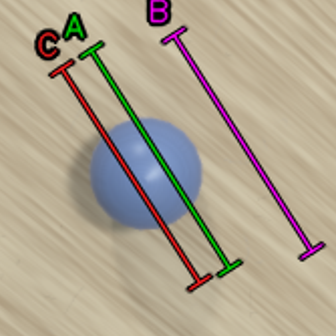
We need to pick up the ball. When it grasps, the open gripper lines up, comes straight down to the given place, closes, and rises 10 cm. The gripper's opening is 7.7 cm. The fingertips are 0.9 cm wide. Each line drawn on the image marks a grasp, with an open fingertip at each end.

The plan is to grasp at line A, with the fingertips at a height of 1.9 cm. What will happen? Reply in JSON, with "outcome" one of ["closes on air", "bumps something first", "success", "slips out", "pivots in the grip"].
{"outcome": "success"}
